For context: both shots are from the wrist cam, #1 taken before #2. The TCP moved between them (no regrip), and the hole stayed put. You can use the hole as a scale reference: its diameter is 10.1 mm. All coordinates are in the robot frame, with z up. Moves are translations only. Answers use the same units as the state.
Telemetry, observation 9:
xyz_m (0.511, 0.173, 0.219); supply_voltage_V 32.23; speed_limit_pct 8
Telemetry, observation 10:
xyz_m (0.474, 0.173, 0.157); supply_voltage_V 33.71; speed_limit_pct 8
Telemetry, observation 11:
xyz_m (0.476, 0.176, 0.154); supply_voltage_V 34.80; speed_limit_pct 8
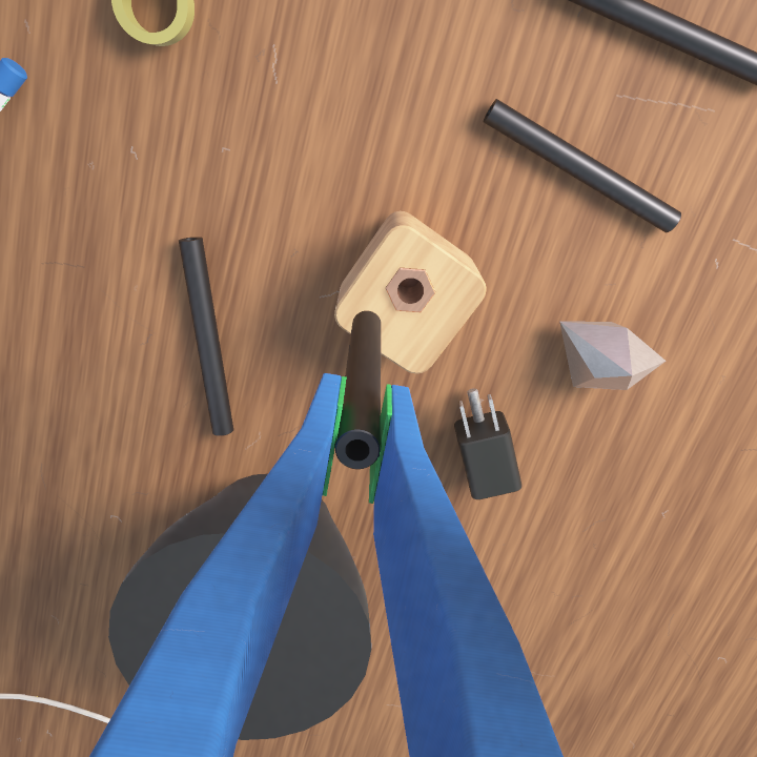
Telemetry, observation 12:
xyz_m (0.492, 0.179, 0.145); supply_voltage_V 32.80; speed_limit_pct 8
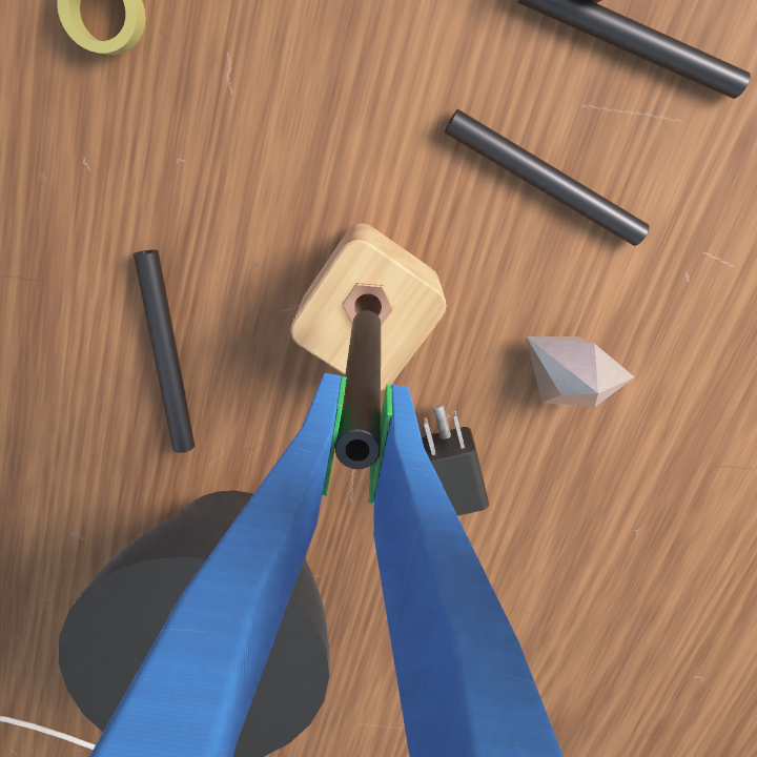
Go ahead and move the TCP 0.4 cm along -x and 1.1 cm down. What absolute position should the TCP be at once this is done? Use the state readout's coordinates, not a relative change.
(0.488, 0.179, 0.134)

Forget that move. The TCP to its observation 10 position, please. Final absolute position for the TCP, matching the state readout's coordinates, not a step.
(0.474, 0.173, 0.157)
